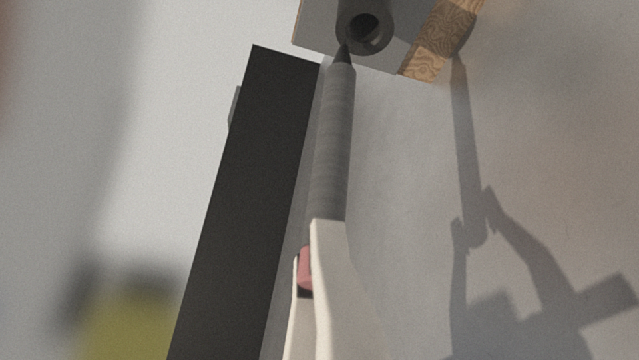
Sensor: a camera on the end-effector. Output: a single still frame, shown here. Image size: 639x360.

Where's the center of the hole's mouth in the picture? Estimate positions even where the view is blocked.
[364, 30]
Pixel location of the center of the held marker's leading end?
[344, 39]
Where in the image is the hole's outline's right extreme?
[380, 30]
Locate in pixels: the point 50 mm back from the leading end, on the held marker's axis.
[337, 107]
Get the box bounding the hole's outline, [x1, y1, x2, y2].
[348, 14, 380, 45]
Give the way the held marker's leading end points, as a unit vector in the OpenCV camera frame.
[0.11, -0.86, 0.51]
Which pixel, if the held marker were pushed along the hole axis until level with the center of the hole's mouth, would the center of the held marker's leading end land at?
[345, 34]
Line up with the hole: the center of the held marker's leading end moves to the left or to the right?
Right
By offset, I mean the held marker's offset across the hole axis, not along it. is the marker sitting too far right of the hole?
no
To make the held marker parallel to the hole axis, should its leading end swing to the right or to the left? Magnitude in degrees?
Left, 1 deg
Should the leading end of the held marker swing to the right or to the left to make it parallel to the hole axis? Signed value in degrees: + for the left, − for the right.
1
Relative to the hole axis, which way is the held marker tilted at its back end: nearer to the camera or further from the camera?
Further
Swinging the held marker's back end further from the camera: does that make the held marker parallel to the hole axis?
No
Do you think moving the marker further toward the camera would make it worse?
No
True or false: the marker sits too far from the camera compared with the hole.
True
